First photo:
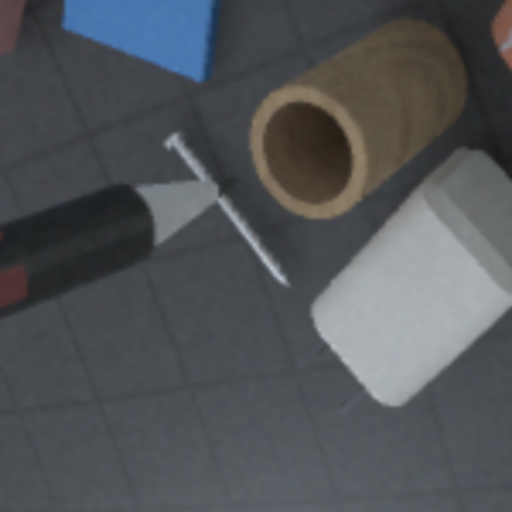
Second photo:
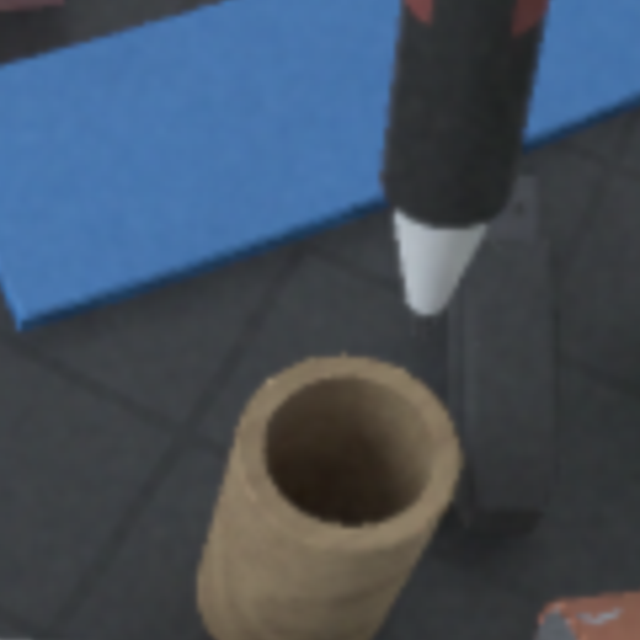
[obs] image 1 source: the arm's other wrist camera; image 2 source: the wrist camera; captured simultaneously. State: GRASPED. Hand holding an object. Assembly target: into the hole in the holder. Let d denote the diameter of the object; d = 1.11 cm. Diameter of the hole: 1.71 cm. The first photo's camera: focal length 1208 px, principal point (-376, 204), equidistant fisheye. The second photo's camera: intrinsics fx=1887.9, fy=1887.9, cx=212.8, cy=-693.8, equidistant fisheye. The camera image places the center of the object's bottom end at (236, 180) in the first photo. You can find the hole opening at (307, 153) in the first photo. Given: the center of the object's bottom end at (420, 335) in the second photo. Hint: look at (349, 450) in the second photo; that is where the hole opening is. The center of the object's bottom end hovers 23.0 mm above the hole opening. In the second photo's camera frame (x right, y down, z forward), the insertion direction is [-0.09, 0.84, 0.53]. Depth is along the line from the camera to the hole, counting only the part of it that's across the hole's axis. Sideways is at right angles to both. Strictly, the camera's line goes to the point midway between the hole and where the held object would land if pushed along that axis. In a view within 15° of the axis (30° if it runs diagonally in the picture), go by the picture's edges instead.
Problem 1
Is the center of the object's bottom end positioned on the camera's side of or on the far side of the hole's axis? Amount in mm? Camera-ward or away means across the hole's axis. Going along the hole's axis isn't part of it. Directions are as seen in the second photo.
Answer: 3 mm to the far side
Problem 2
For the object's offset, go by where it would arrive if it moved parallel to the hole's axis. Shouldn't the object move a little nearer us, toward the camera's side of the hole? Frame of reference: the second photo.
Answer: Yes
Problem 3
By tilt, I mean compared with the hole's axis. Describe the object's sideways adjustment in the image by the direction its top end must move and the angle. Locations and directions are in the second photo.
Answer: Right, 7.0°
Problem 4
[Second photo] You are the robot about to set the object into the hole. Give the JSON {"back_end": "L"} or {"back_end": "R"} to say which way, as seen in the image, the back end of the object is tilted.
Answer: {"back_end": "L"}
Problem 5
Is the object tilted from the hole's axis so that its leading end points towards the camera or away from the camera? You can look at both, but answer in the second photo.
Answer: Towards
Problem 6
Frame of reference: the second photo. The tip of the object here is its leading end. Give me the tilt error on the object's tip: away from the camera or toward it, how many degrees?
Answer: Toward the camera, 7.1°
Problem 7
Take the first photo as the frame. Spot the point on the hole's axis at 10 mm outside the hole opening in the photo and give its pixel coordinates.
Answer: (277, 173)
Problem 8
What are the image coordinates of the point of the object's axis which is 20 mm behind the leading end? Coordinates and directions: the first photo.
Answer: (140, 218)
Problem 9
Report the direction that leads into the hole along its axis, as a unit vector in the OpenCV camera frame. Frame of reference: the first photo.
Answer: [0.84, -0.34, 0.43]
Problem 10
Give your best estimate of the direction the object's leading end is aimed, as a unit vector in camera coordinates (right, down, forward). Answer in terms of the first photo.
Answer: [0.92, -0.26, 0.29]
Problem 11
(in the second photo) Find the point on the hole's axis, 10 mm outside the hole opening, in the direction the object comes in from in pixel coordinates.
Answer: (365, 410)
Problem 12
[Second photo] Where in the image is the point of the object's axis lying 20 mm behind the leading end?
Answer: (444, 197)
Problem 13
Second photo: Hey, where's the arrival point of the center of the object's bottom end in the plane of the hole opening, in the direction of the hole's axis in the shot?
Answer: (379, 435)
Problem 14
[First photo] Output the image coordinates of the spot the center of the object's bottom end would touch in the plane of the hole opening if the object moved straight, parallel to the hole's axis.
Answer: (309, 132)
